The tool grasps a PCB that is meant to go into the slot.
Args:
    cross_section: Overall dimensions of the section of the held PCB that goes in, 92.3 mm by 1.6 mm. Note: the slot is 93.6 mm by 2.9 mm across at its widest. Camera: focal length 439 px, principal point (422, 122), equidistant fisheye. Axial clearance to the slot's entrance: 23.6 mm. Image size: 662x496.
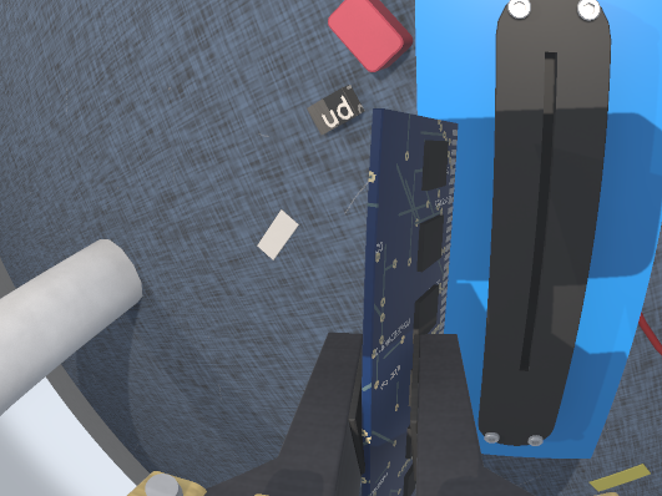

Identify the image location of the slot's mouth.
(540, 240)
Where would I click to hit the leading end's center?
(440, 329)
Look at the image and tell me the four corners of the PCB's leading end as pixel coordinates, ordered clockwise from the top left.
(450, 134), (457, 134), (431, 470), (425, 469)
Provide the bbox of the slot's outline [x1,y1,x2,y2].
[519, 56, 557, 368]
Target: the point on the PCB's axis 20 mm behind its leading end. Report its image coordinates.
(408, 369)
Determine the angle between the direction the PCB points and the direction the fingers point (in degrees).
25.2
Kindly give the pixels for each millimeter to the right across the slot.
3.9
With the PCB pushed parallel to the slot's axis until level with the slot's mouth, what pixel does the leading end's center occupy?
(457, 274)
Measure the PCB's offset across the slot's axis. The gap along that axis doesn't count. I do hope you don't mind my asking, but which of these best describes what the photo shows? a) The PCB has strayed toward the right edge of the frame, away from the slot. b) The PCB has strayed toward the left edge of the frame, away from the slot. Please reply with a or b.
b
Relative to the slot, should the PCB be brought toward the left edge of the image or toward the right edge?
It should be brought toward the right edge.
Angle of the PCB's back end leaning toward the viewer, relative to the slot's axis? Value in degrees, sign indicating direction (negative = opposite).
15.6
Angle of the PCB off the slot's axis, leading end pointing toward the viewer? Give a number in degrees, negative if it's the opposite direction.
-15.6
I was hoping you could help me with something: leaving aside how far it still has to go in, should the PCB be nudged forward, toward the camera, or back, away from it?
forward
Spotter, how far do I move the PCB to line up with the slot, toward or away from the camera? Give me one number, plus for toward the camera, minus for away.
+13.5 mm
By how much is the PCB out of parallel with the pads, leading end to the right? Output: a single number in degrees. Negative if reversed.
18.8
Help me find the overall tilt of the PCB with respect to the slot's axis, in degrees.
17.5
